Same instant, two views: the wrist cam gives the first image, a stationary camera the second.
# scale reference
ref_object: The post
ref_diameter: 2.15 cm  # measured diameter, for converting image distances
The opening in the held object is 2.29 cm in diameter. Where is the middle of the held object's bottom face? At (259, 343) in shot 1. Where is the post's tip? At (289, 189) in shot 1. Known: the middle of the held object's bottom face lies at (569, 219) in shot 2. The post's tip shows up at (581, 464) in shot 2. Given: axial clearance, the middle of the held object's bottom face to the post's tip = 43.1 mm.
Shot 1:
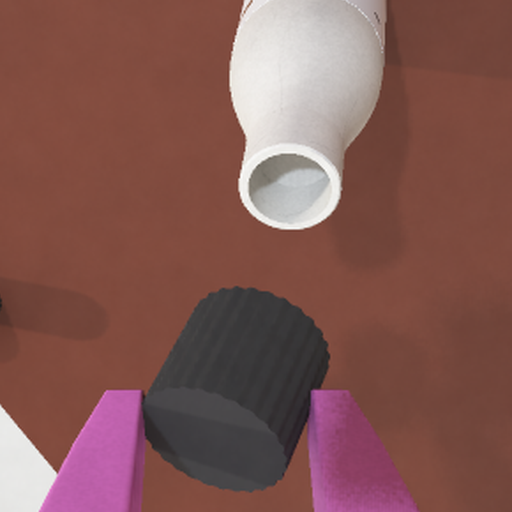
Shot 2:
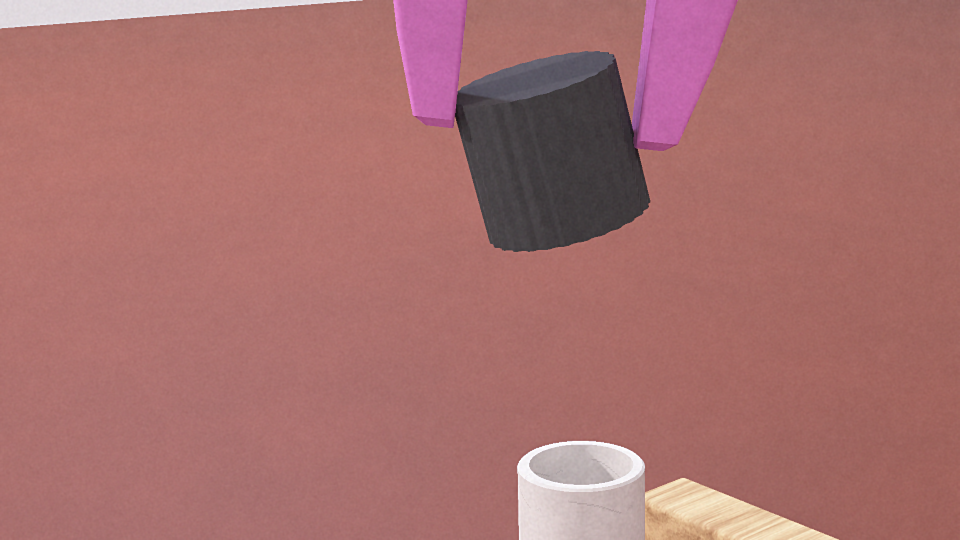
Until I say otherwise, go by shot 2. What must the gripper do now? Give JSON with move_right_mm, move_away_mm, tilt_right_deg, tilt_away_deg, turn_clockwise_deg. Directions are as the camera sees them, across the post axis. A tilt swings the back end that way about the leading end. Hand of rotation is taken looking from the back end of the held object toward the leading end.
{"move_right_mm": 1.6, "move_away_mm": 2.0, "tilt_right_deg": 13, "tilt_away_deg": 2, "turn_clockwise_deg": 0}
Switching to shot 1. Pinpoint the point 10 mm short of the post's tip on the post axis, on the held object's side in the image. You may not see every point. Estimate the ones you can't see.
(285, 220)
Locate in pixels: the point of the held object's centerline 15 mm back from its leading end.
(230, 403)
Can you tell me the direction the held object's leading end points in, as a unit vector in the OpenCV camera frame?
[0.36, -0.75, 0.55]
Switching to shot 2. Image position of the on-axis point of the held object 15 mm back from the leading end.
(546, 131)
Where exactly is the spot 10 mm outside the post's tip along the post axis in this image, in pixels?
(580, 408)
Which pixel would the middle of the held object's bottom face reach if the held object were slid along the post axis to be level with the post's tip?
(571, 468)
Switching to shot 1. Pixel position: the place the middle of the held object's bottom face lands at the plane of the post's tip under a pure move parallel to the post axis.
(281, 196)
